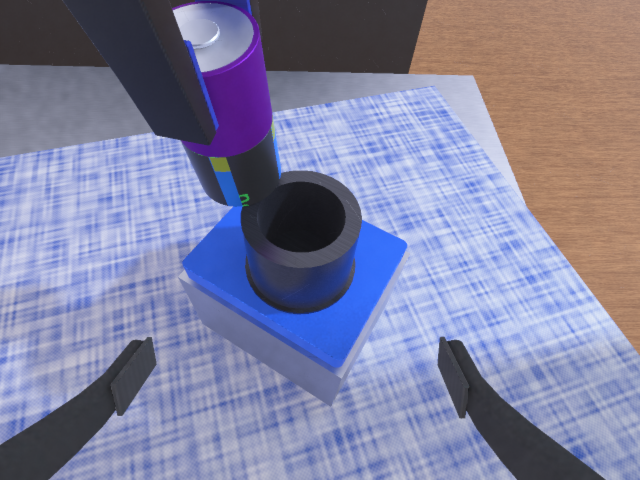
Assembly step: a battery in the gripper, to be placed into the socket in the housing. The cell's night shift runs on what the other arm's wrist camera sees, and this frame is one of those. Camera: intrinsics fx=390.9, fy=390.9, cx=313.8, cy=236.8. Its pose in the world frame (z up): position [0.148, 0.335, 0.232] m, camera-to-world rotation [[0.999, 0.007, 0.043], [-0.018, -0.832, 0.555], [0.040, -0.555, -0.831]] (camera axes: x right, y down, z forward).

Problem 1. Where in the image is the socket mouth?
[301, 214]

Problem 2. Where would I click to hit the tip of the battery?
[241, 173]

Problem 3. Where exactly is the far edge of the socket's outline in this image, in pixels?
[297, 181]

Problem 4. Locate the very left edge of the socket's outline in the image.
[257, 218]

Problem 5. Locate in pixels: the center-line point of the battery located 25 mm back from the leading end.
[227, 129]

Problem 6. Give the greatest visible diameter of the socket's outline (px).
88

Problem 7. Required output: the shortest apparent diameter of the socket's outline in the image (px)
71

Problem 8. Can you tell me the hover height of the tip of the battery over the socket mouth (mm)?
1.9

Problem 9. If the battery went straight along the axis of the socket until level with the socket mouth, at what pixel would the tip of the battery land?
[241, 176]

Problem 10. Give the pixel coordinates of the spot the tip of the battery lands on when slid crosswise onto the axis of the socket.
[301, 211]

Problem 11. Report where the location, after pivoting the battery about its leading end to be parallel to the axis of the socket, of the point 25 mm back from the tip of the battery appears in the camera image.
[233, 124]

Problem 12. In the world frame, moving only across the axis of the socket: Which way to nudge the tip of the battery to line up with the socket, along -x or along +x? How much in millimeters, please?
24.8 mm +x

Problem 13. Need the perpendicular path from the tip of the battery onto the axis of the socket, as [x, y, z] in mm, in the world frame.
[24.8, -19.6, 0.0]

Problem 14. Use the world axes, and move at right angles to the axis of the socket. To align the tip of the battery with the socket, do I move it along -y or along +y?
-y

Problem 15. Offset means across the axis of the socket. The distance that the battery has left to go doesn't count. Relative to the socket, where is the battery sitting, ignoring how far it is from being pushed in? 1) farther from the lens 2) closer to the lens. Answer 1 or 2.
1

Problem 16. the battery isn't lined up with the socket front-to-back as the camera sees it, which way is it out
back, away from the camera

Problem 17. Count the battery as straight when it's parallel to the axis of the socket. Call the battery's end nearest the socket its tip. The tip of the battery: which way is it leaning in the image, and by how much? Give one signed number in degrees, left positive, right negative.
-4.3°

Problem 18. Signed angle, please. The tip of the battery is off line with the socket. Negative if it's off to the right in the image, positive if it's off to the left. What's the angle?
-4.3°

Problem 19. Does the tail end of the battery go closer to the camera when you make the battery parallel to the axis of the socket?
No

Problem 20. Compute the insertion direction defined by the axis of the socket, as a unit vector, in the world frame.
[0.00, 0.00, -1.00]
